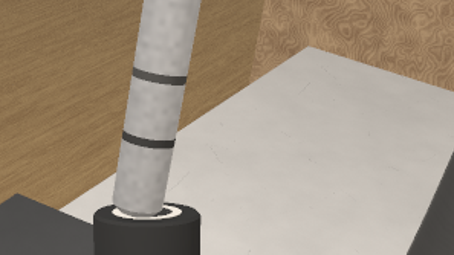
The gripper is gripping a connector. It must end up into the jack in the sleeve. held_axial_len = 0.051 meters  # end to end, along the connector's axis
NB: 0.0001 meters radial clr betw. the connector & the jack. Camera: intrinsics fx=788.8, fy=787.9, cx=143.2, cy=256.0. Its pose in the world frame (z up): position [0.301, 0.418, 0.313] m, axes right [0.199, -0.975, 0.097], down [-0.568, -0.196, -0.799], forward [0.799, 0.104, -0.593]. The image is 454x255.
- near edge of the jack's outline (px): (147, 217)
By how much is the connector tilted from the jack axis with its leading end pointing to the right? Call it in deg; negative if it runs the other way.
-10
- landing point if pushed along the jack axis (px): (136, 219)
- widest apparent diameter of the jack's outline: 51 px
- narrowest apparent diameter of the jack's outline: 11 px
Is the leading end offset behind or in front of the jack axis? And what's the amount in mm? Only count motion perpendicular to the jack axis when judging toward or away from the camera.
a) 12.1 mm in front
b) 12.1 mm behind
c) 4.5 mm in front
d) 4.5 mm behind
c
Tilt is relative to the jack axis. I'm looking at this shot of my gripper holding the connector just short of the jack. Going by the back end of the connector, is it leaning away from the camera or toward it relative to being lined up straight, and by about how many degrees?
Toward the camera, 7°
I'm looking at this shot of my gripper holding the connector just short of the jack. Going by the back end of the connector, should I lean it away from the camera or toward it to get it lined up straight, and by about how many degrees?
Away from the camera, 7°
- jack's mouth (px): (146, 211)
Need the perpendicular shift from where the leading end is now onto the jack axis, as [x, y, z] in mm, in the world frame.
[4.5, -0.6, -1.5]
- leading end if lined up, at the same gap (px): (146, 204)
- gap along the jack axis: 1.0 mm
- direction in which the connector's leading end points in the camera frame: [-0.16, 0.91, 0.37]
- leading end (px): (136, 211)
